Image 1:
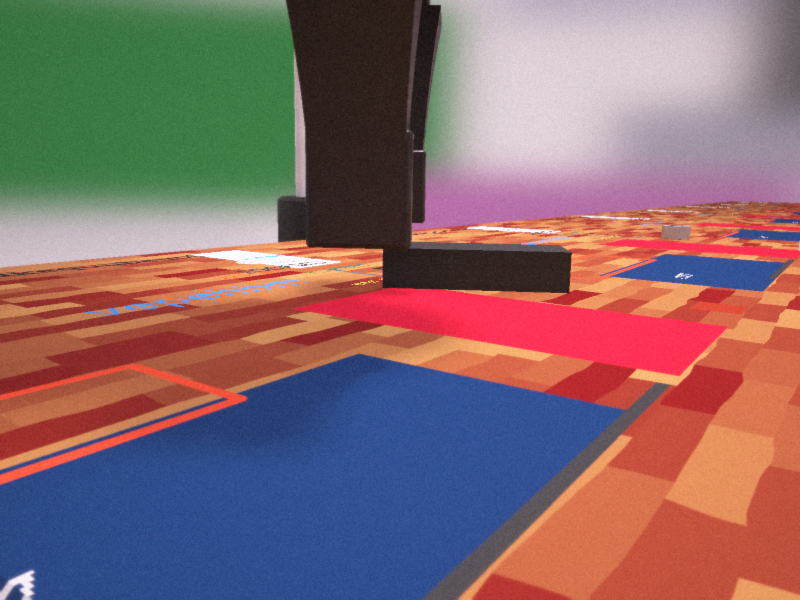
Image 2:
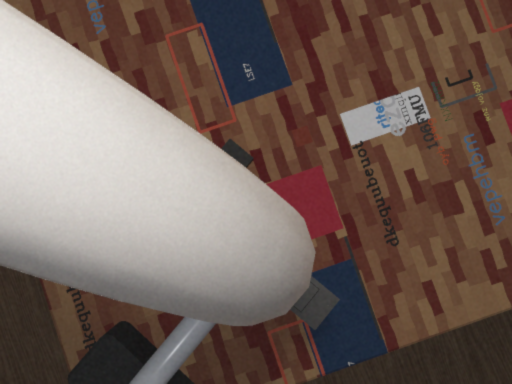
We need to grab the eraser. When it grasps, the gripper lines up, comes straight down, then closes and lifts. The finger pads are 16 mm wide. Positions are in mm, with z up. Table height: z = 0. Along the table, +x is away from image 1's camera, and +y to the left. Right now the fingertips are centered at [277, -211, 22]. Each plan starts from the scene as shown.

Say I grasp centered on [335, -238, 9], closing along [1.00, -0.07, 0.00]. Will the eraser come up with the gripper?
Yes

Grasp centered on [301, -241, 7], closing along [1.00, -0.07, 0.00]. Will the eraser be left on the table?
Yes

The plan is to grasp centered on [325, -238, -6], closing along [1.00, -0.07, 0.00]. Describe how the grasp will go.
A finger hits the table on the way in.
